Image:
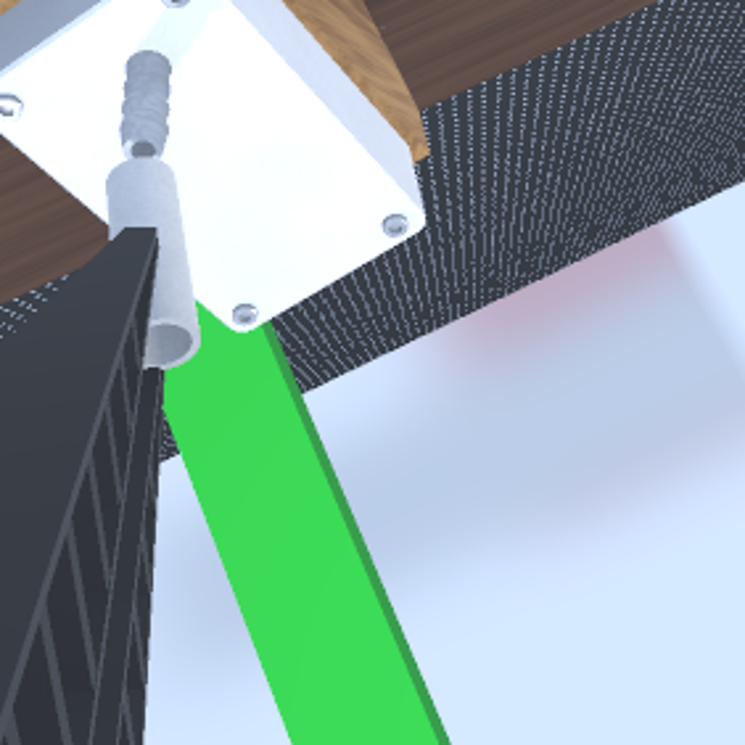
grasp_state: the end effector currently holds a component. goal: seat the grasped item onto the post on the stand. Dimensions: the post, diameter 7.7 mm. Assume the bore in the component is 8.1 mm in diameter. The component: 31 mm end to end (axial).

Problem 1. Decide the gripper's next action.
Tilt the component's back end 7 deg left and 3 deg toward the camera, pivoting on its leading end. Then slide it straight on.
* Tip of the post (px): [142, 150]
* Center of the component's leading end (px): [140, 181]
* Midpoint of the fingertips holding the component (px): [146, 281]
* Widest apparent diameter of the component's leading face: 71 px
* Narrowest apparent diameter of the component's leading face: 50 px
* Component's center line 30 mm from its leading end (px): [159, 337]
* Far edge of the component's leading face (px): [138, 206]
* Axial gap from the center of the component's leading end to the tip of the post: 7.6 mm
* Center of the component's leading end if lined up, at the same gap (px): [140, 182]
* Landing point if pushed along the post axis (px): [142, 150]
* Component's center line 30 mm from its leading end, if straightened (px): [130, 328]
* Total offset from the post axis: 0.0 mm
